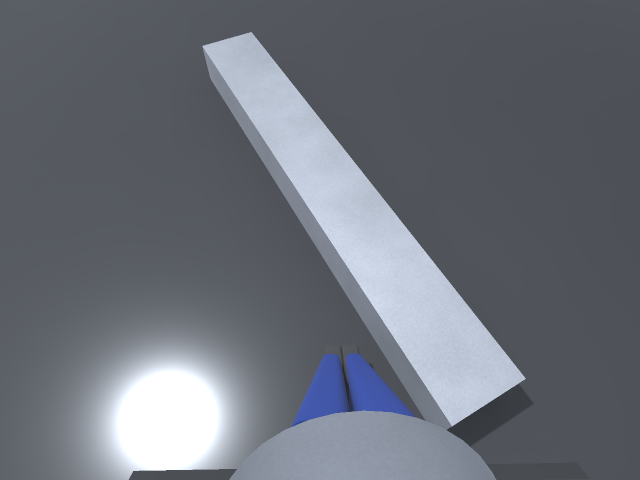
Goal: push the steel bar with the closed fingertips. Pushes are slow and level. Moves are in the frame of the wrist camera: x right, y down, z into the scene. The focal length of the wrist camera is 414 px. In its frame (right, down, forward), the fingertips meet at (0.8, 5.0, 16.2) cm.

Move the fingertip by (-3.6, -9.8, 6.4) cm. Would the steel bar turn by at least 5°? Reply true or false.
false
